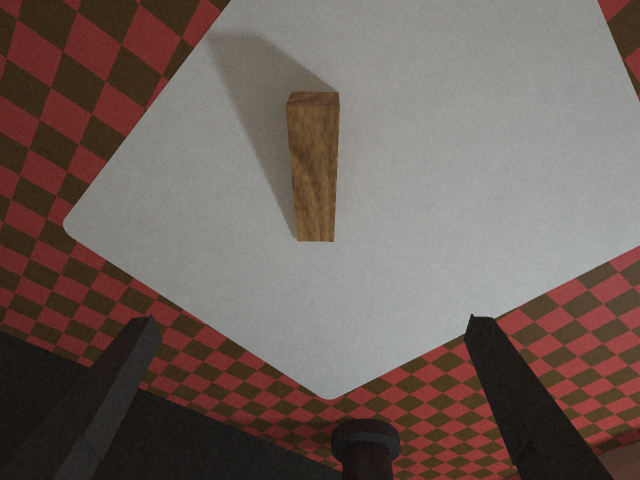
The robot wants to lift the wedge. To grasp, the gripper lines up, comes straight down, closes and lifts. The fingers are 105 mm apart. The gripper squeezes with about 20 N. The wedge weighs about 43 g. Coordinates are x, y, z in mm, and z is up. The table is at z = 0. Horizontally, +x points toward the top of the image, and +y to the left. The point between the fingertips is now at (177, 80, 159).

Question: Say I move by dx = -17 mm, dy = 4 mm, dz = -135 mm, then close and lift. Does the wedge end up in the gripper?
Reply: No
